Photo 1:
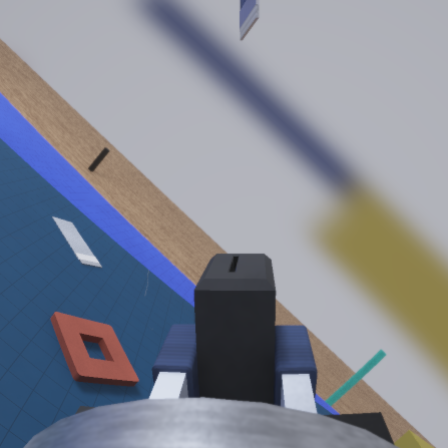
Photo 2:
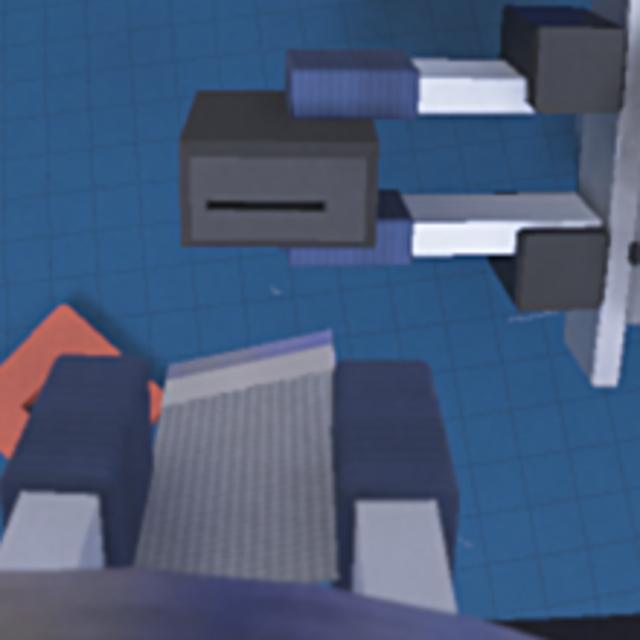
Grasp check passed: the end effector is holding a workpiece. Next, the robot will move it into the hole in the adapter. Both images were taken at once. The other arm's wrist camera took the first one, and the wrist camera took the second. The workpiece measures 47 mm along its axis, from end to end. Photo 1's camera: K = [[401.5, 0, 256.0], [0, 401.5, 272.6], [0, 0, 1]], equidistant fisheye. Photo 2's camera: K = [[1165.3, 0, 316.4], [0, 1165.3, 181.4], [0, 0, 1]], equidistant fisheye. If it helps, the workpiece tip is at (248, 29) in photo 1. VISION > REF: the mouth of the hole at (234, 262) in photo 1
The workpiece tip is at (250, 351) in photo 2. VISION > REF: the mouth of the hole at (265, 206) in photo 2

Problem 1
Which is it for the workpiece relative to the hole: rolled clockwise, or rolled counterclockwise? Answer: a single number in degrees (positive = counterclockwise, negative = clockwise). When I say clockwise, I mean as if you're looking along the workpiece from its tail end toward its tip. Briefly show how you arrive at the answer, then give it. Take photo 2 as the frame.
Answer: Across its tip, its midline runs from (170, 368) to (331, 332)
Matched to the hole, that would run from (167, 350) to (333, 351)
So it's rolled about 14° counterclockwise
Final answer: 14

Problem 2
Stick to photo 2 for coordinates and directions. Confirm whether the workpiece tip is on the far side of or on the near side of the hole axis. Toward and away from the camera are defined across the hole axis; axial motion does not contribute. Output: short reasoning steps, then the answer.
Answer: Photo 2: tip at (250, 351), hole at (265, 206)
Photo 1: tip at (248, 29), hole at (234, 262)
Let g be the gap along the axis, d the offset away from photo 2's camera, and s the offset to the right in photo 2
s ≈ -0.6 mm
In photo 2 it looks 17.5 mm out along the axis: 0.32 g + 0.95 d = 17.5
In photo 1 it looks 65.2 mm out along the axis: 0.98 g + 0.03 d - 0.22 s = 65.2
Solving: g = 66.5 mm, d = -4.0 mm
Final answer: near side

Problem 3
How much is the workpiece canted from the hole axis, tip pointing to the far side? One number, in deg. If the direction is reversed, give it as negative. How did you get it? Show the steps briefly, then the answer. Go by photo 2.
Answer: If it were straight, the workpiece would be seen about 26° from end-on
It's seen about 27° from end-on
Its tail end leans 27 - 26 = 1° to the far side, so its tip points to the near side
Final answer: -1

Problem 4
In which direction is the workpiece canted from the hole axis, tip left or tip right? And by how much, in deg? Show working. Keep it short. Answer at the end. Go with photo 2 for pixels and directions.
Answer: Tip at (250, 351)
30 mm back along its center line: (242, 487)
If it were straight, that would be at (239, 483)
The difference has a component of 3.6 px right
At about 10.33 px/mm, that's 3.6 / 10.33 = 0.3 mm
Its tail end leans asin(0.3 / 30) = 1° that way, so its tip points left
Final answer: left, 1 degree

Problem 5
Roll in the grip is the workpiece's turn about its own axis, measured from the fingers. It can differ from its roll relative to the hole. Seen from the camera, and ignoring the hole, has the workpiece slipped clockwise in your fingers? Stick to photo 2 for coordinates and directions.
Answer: No

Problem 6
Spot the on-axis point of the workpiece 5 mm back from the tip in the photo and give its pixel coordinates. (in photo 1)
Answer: (248, 14)

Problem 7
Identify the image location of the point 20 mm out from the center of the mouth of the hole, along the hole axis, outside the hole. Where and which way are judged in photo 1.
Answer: (233, 192)

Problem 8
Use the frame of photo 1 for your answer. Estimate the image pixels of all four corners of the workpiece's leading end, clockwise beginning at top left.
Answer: (256, 17), (259, 17), (242, 40), (239, 40)

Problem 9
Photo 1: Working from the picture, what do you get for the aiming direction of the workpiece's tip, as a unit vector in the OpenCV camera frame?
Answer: [0.01, 0.97, 0.26]

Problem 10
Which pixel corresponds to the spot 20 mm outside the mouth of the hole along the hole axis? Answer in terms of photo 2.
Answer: (262, 246)

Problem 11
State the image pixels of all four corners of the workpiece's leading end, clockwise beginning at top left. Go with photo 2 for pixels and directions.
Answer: (169, 365), (330, 329), (331, 335), (171, 371)

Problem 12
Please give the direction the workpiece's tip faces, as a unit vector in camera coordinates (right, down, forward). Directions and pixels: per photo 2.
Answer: [-0.03, -0.31, 0.95]

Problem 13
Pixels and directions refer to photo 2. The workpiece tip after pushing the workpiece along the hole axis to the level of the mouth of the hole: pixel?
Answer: (263, 185)

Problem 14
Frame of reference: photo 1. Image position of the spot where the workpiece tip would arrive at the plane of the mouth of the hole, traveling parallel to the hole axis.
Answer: (247, 262)
